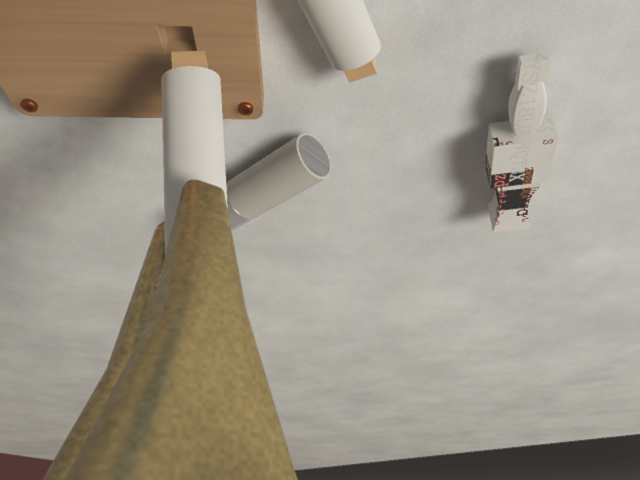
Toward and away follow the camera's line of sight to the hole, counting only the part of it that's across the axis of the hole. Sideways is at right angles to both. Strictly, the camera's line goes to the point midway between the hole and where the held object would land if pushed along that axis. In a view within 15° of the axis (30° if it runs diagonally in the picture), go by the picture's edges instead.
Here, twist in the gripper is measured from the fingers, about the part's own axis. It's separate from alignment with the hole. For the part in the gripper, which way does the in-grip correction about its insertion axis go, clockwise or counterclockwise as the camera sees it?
clockwise
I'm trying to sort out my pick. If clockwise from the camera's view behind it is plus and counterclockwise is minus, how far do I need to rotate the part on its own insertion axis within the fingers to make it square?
28.0°
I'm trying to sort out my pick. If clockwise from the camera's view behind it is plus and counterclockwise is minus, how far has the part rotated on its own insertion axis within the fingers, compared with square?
-28.0°
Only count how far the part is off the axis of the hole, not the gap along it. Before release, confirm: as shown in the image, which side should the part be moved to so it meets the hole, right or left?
Left
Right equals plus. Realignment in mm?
-4 mm
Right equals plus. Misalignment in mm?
4 mm
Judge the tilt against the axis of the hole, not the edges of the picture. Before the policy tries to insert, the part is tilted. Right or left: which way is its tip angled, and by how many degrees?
Left, 10.3 degrees
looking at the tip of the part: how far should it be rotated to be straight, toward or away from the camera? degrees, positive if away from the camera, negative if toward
+12.5°
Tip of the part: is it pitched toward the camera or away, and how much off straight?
Toward, 12.5°
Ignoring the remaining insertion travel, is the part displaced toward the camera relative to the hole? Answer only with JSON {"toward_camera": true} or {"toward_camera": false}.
{"toward_camera": true}
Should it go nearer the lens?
No
